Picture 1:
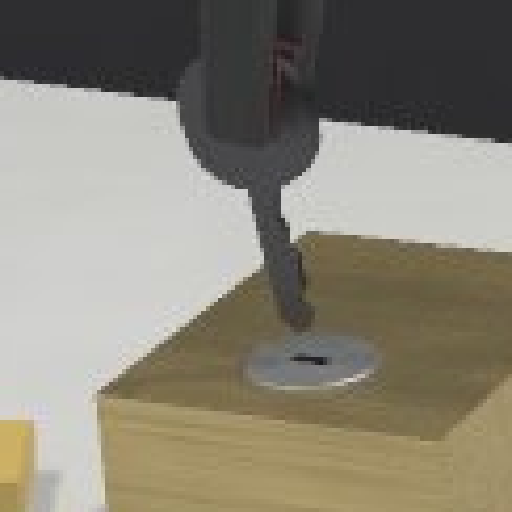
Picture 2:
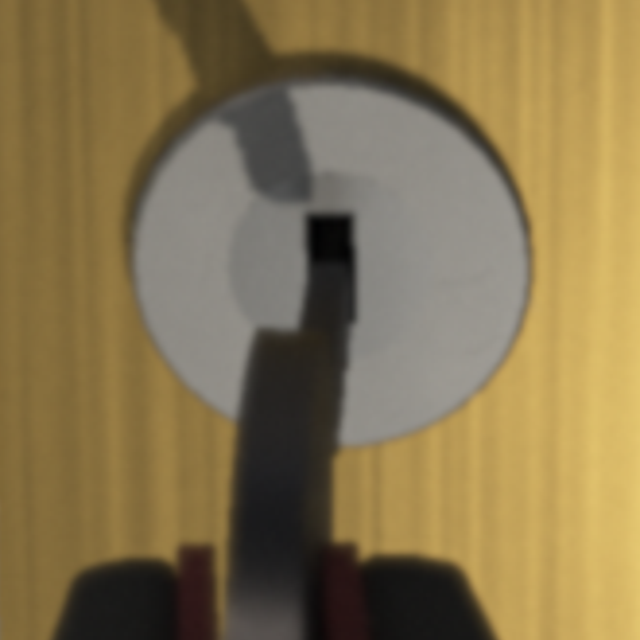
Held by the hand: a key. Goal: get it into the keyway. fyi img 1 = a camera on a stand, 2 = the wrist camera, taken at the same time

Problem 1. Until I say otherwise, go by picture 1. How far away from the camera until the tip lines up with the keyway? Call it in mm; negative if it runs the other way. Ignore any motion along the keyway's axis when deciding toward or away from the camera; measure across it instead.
-0.6
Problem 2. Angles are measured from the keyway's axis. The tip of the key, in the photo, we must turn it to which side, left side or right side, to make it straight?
left
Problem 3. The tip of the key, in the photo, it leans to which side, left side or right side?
right
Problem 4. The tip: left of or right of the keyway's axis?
left
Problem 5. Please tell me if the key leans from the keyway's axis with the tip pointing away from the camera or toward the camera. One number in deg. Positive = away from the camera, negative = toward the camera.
-1
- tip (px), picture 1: [302, 329]
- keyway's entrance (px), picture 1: [310, 359]
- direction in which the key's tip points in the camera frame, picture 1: [0.24, 0.92, 0.30]
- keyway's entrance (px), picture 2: [330, 268]
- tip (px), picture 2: [331, 300]
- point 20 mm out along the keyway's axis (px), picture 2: [333, 450]
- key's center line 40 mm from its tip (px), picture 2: [284, 621]
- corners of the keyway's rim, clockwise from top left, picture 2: [304, 211], [355, 211], [356, 324], [306, 323]
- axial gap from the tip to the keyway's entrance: 5.8 mm
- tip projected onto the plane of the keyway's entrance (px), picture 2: [331, 251]
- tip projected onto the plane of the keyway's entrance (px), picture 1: [304, 359]
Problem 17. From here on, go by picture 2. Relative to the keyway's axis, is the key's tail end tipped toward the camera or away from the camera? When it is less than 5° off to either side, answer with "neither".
toward
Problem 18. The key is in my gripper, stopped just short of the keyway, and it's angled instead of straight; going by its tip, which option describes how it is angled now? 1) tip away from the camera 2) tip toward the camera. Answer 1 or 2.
1
